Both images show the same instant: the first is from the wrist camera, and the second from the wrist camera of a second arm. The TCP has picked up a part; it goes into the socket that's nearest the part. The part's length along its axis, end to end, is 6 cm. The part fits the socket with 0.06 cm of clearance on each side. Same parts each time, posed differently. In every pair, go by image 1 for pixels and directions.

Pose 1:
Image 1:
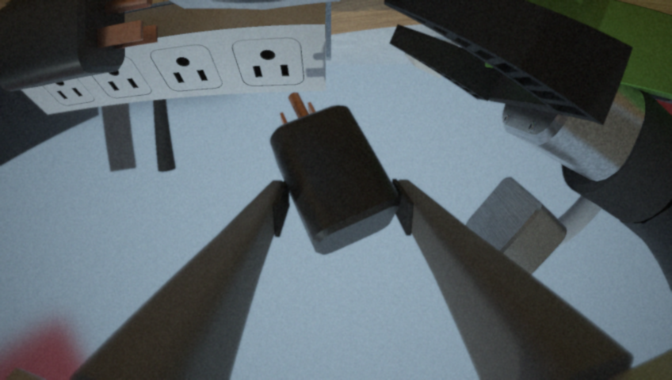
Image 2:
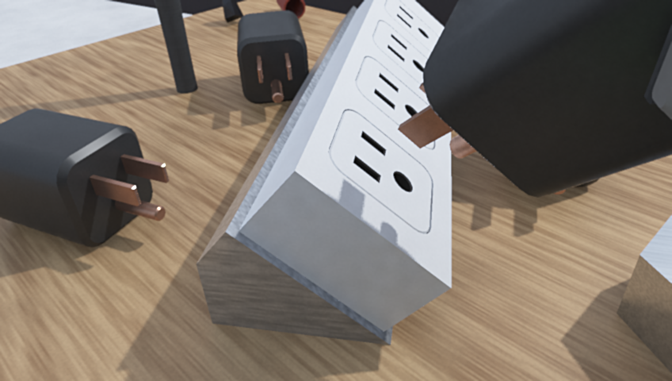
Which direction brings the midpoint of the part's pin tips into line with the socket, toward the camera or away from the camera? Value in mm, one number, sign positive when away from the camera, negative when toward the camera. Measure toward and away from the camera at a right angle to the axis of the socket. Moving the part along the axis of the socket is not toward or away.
-0.2

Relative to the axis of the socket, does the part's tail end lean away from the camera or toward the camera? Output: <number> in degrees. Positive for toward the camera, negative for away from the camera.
+6

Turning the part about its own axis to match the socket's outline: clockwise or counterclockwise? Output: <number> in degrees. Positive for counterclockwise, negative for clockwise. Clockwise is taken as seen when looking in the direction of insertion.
0
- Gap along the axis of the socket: 21.0 mm

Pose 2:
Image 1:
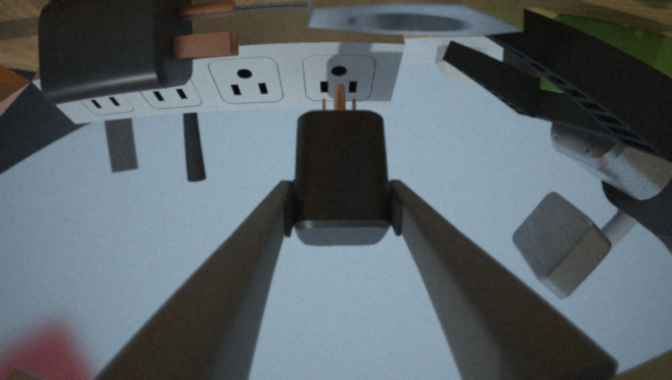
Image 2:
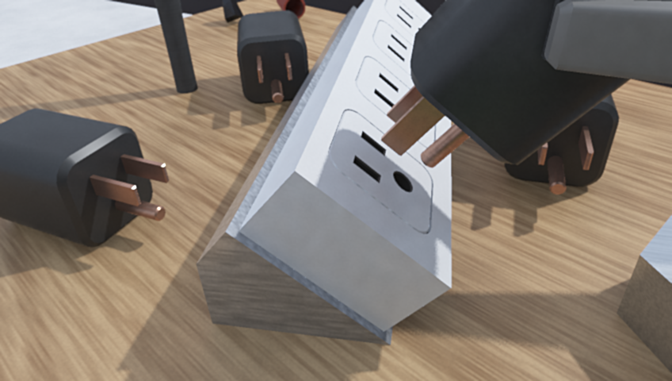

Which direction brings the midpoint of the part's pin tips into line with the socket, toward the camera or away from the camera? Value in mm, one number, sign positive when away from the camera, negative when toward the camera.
0.0

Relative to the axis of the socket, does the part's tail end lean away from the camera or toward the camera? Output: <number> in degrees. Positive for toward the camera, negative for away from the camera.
0

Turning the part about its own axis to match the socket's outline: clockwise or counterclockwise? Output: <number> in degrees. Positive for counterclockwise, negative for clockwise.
0
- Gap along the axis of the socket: 8.4 mm

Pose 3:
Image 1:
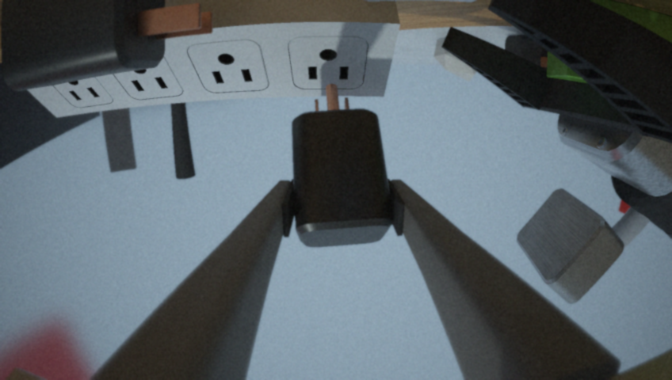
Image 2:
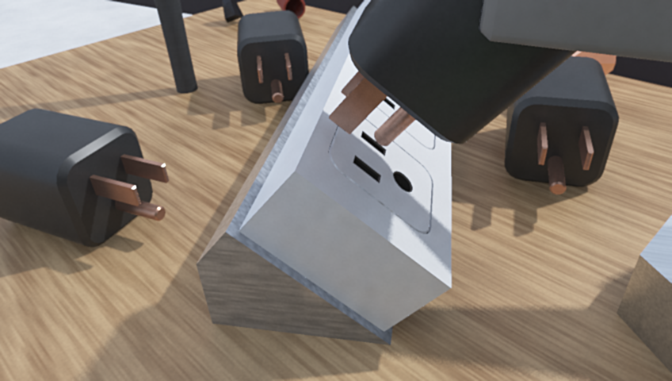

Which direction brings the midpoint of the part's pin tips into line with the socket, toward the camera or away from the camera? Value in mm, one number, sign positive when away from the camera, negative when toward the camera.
-12.6

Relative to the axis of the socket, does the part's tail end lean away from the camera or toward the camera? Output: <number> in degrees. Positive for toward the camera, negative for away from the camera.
-1

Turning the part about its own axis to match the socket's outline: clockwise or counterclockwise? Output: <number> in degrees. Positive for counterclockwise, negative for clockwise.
0
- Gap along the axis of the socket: 5.7 mm

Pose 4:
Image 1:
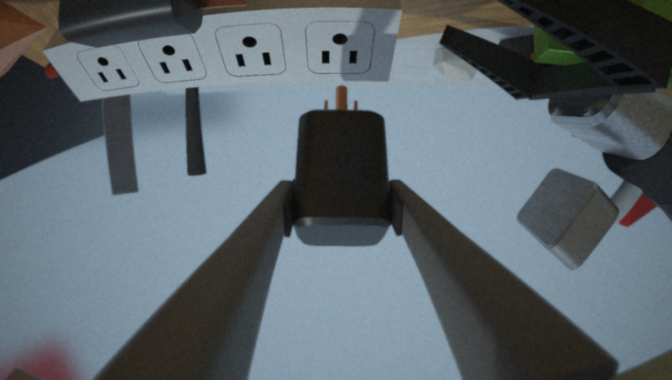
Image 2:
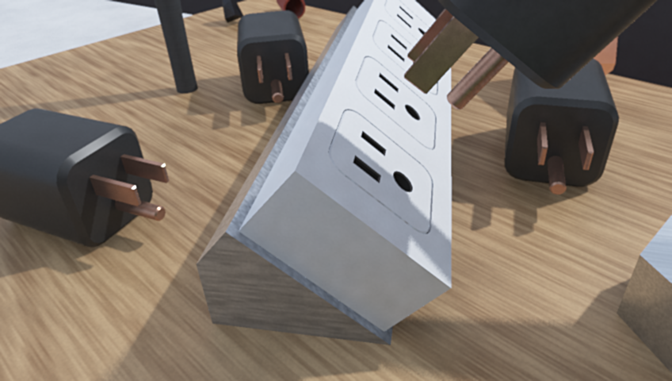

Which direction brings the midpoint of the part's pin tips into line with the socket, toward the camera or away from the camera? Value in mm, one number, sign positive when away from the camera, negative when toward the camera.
-6.5

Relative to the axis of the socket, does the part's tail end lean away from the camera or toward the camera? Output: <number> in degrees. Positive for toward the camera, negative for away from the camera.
-3

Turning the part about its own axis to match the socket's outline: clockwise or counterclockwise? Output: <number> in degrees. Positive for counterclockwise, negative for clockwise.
0
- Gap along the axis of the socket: 23.6 mm

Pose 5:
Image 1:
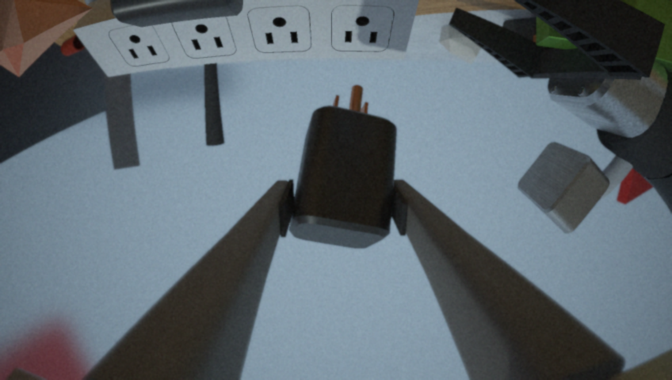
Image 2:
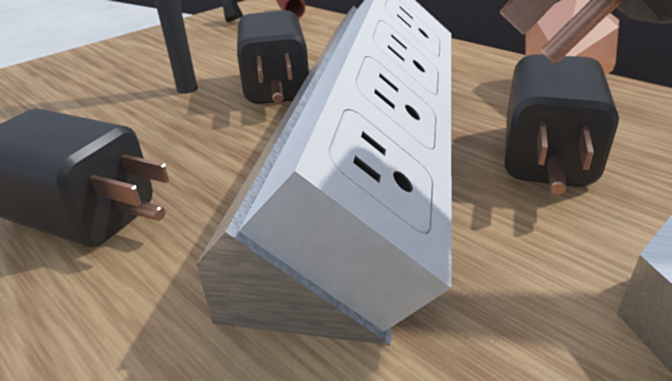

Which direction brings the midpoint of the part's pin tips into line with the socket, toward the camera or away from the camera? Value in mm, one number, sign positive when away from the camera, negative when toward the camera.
+2.9

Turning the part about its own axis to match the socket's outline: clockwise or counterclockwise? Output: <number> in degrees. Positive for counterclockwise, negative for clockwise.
+12
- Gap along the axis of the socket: 43.4 mm

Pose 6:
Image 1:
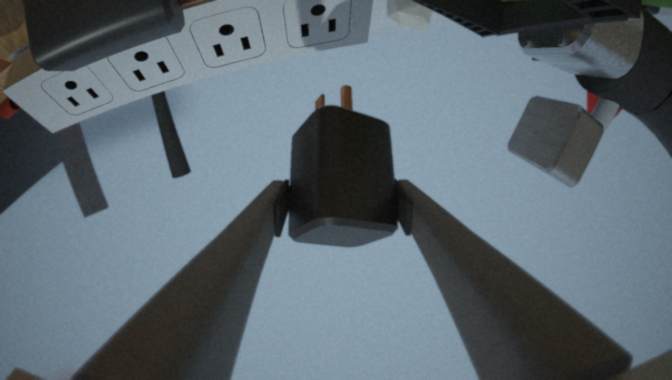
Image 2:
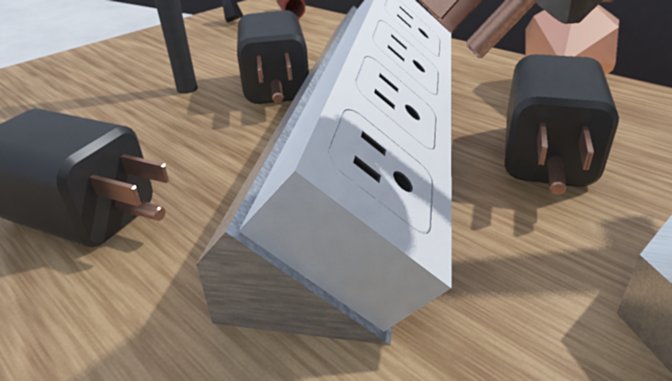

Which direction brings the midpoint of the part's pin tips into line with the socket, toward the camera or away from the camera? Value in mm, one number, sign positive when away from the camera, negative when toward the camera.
-11.9

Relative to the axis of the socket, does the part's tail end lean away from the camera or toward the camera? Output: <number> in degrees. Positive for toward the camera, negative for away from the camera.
+5

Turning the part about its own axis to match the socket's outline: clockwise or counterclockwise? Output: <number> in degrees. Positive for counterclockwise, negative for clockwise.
+28
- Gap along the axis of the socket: 35.0 mm
